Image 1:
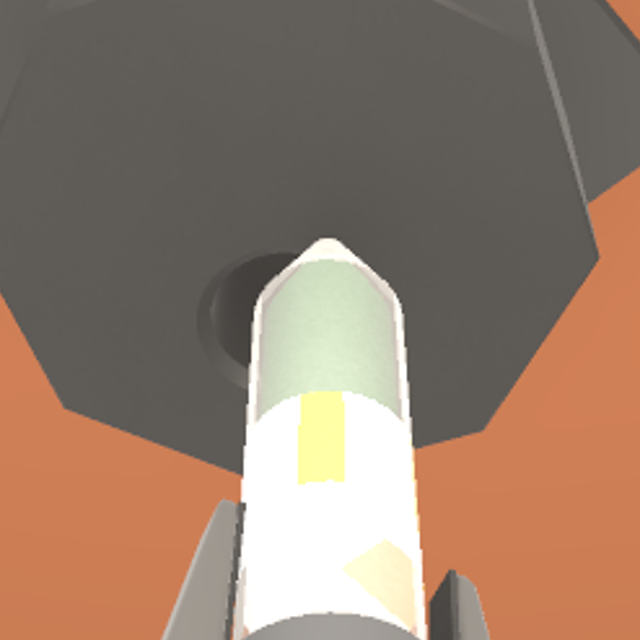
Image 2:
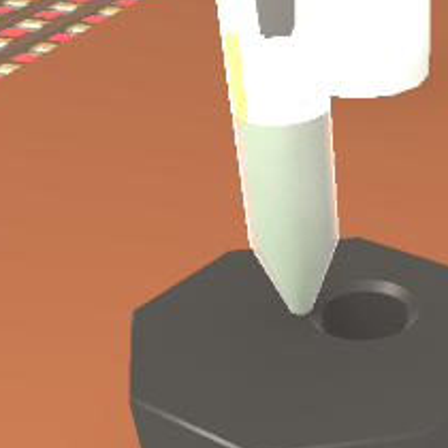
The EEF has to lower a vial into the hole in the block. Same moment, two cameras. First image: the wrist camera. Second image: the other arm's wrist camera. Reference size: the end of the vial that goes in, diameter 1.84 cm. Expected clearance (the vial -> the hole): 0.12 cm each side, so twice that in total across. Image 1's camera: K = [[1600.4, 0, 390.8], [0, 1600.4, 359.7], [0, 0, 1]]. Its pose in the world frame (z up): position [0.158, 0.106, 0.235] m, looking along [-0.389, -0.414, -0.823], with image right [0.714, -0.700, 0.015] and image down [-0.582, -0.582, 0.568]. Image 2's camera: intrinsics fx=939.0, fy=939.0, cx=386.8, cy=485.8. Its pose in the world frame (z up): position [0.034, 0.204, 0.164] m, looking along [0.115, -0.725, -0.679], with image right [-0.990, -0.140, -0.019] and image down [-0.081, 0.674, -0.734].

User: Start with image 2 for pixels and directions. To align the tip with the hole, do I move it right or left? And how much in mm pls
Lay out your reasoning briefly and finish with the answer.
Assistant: Tip at (301, 309), hole at (364, 308)
Gap along the axis ≈ 1.9 mm
Pushed straight in, it lands at (301, 316)
Its miss has a component of 62.6 px left
Scale that way ≈ 4.56 px/mm
Offset = 62.6 / 4.56 = 13.7 mm
Final answer: Right, 13.7 mm

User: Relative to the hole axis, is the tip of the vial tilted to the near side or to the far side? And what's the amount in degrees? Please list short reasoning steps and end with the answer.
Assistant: Tip at (301, 309)
50 mm back along its center line: (277, 68)
If it were straight, that would be at (278, 70)
The difference has a component of 2.0 px to the far side
At about 1.93 px/mm, that's 2.0 / 1.93 = 1.0 mm
Its tail end leans asin(1.0 / 50) = 1° that way, so its tip points to the near side
Final answer: Near side, 1°

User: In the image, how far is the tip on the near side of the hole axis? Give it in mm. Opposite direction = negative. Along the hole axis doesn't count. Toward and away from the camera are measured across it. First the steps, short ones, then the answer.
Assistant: Image 2: tip at (301, 309), hole at (364, 308)
Image 1: tip at (327, 253), hole at (286, 325)
Let g be the gap along the axis, d the offset away from image 2's camera, and s the offset to the right in image 2
s ≈ -13.7 mm
In image 2 it looks 0.4 mm out along the axis: 0.85 g + 0.53 d + 0.02 s = 0.4
In image 1 it looks 4.7 mm across the axis (right is positive): 0.89 d - 0.46 s = 4.7
Solving: g = 1.9 mm, d = -1.8 mm
Final answer: +1.8
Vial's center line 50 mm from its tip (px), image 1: (329, 499)
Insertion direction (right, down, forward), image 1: [-0.02, -0.57, 0.82]
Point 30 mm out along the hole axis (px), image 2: (358, 178)
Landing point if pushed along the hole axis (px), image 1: (328, 245)

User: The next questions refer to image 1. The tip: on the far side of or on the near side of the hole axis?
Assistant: Near side

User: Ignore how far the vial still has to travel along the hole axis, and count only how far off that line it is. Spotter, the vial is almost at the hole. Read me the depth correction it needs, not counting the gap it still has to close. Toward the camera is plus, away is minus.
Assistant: -12.9 mm

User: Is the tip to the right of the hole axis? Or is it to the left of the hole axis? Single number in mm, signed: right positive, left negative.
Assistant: +5.0

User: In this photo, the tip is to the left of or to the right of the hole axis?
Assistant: Right

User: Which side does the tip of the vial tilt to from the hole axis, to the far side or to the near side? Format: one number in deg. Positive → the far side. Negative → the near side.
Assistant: 0
